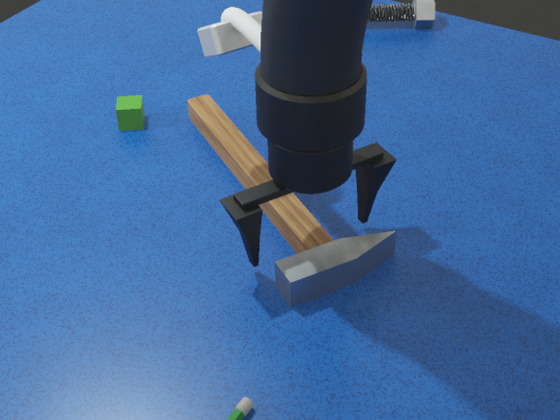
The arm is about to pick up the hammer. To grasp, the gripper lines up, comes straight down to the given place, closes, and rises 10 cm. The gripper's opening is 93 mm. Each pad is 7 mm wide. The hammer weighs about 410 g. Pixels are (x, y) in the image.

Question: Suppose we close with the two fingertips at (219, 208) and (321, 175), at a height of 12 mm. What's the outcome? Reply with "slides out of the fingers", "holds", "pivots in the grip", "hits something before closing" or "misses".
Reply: pivots in the grip
